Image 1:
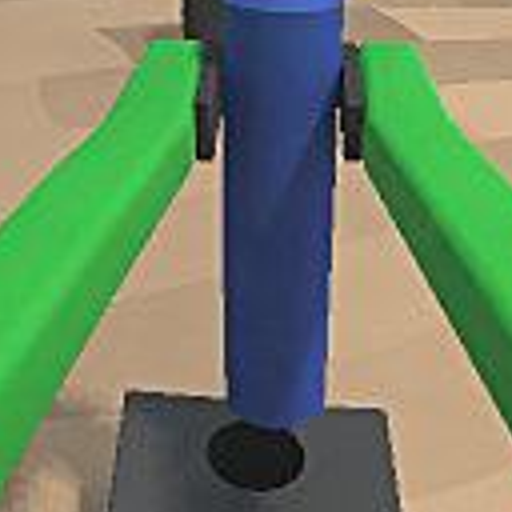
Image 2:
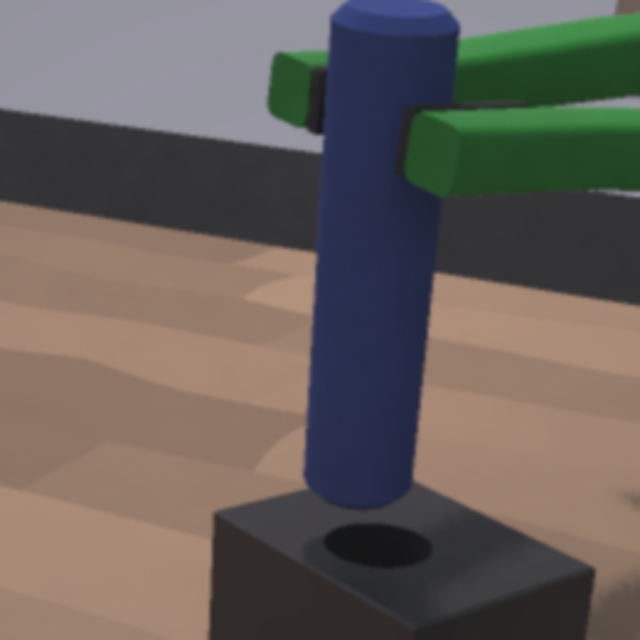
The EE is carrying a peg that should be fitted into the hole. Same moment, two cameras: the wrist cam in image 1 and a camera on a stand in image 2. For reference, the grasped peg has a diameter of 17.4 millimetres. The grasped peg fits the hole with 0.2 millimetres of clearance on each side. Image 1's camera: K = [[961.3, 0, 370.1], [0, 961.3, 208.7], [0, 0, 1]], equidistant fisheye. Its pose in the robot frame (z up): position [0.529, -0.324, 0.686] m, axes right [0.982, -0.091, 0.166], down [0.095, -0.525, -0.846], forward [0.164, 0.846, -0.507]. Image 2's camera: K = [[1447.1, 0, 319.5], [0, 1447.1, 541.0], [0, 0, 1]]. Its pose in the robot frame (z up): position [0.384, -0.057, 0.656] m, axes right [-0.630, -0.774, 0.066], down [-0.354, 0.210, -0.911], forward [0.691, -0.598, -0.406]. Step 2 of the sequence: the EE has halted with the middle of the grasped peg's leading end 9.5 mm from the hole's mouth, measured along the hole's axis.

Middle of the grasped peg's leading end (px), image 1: [275, 404]
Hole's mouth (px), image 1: [255, 454]
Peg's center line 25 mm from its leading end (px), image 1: [276, 282]
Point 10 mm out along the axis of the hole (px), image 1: [261, 414]
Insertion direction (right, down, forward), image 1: [-0.17, 0.85, 0.51]
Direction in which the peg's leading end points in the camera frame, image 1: [-0.06, 0.89, 0.44]
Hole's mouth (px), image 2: [378, 544]
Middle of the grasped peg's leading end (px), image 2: [357, 488]
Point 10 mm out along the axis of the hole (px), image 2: [383, 487]
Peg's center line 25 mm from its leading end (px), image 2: [368, 344]
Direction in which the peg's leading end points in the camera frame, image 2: [-0.06, 0.85, 0.52]
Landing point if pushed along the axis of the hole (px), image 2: [352, 543]
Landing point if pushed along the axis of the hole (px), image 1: [270, 442]

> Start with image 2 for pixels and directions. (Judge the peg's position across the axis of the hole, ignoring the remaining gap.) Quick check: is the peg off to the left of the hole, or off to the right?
It's off to the left.

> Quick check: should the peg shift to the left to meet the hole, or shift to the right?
It should shift to the right.

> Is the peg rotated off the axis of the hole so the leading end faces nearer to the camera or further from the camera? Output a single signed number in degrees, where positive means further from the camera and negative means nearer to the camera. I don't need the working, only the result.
+8

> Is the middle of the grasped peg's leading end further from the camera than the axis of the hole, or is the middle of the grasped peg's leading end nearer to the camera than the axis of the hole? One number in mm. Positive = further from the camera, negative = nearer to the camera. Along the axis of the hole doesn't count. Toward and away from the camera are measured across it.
-0.3

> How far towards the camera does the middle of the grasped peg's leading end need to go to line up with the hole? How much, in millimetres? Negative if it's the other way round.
-0.3

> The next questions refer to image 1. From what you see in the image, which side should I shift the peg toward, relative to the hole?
The left
